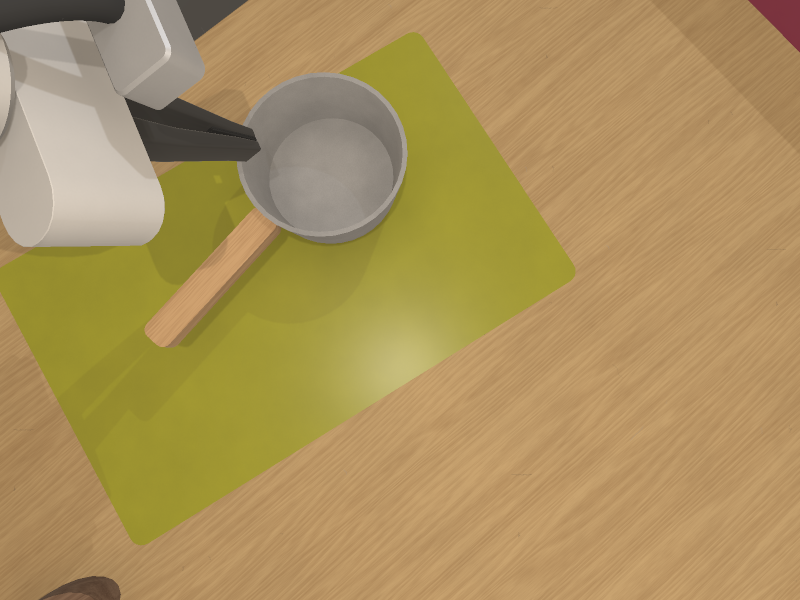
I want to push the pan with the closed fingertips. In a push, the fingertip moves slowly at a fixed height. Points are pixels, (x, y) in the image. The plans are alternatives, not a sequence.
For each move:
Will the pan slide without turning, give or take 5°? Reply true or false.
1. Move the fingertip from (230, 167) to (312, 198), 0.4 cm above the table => false
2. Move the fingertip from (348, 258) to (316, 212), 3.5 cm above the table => false
